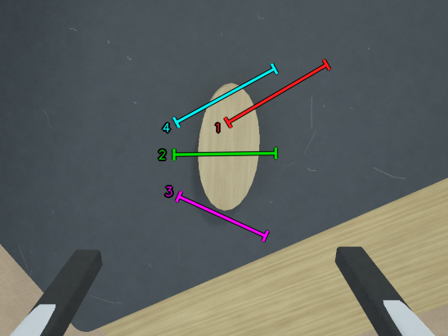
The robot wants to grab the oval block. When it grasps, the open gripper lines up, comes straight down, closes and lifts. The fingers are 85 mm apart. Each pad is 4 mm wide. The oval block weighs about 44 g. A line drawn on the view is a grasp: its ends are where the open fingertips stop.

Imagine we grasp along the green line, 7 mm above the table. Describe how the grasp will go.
It's held firmly, and lifts cleanly.
